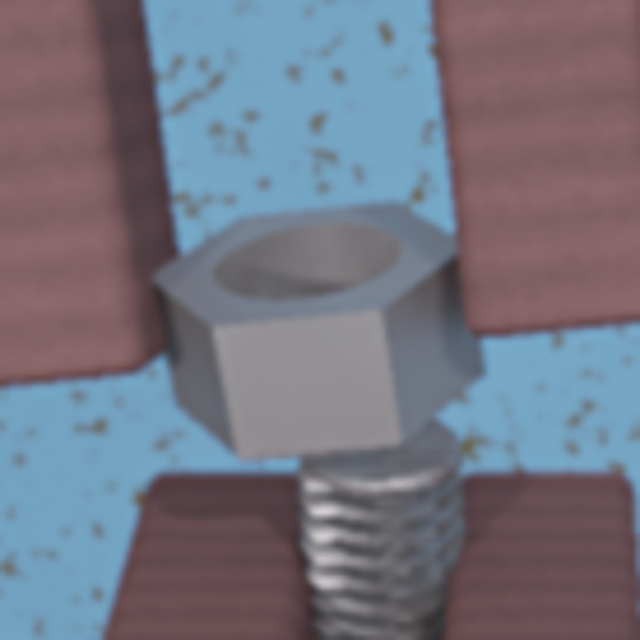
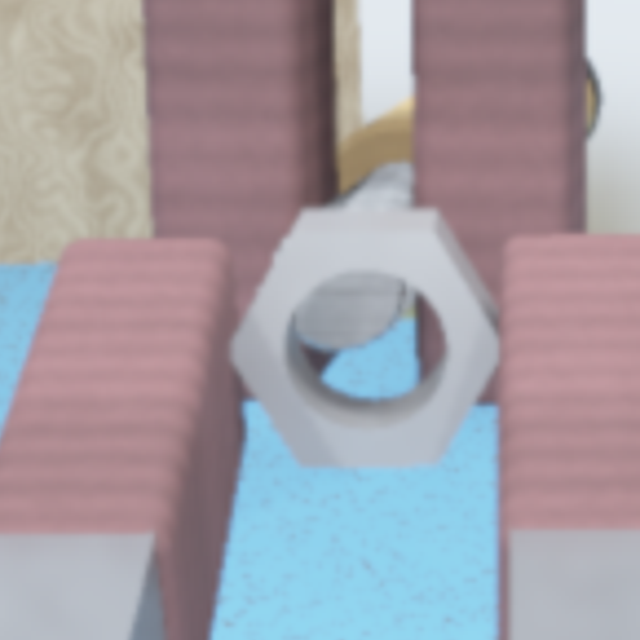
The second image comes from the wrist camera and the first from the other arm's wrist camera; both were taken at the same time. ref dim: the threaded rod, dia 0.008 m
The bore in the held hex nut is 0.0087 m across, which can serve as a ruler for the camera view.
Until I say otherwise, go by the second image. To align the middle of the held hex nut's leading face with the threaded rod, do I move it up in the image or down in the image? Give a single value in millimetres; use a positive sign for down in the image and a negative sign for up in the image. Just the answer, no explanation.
-1.8

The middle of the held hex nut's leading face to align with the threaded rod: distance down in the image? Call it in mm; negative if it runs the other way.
-1.8

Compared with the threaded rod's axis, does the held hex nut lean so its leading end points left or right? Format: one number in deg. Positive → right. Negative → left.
-6

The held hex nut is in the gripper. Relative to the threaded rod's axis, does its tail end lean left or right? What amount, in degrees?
Right, 6°

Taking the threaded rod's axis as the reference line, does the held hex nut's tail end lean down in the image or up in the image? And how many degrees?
Down, 2°

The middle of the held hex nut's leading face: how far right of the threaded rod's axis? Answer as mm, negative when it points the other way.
+2.3
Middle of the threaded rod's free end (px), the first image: (379, 443)
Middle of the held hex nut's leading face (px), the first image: (331, 395)
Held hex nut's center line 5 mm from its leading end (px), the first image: (314, 297)
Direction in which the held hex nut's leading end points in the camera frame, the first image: [0.11, 0.84, 0.52]
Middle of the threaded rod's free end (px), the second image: (337, 285)
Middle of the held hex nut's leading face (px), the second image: (373, 323)
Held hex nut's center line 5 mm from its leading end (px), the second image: (367, 343)
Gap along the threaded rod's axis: 1.6 mm
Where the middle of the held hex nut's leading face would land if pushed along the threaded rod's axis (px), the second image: (378, 317)
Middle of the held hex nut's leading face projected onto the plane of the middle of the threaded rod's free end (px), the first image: (332, 425)
